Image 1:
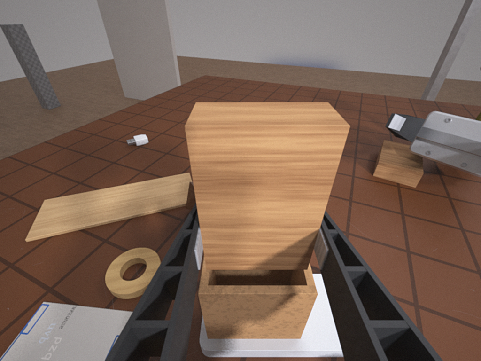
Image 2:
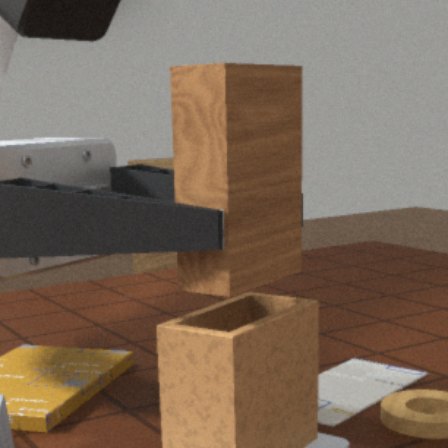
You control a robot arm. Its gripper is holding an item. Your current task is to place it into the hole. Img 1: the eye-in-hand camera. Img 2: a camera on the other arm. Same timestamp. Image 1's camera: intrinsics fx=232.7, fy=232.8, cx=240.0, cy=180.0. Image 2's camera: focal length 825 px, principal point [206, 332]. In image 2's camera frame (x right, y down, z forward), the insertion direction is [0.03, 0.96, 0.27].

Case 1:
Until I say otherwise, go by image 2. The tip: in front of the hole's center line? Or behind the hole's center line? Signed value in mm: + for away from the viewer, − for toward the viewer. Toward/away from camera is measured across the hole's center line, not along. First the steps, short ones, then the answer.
Image 2: tip at [242, 280], hole at [241, 311]
Image 1: tip at [255, 251], hole at [256, 265]
Let g be the gap along the axis, d the offset away from image 2's camera, and s the offset to the right in image 2
s ≈ 0.8 mm
In image 2 it looks 11.4 mm out along the axis: 0.97 g + 0.24 d = 11.4
In image 1 it looks -0.8 mm across the axis (right is positive): -0.77 d - 0.64 s = -0.8
Solving: g = 11.7 mm, d = 0.4 mm
Answer: 0.4
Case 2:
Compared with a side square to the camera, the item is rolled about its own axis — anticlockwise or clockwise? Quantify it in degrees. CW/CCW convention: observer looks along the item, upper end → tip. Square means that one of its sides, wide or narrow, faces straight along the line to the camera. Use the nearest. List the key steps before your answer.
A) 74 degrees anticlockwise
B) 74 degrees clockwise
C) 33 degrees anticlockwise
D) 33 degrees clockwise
Across its tip, its midline runs from [218, 277] to [268, 283]
Square to the camera, that would run from [213, 281] to [272, 279]
So it's rolled about 33° clockwise
Answer: D
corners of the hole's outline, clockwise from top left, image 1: [212, 247], [298, 247], [307, 285], [207, 285]
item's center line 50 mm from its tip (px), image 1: [260, 172]
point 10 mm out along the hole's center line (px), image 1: [257, 254]
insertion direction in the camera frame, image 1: [0.00, 0.80, 0.60]
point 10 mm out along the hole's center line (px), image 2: [240, 285]
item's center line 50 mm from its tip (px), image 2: [240, 139]
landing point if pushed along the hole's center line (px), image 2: [243, 311]
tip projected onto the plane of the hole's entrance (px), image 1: [254, 264]
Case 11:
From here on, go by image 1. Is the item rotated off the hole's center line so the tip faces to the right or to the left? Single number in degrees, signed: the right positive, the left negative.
0
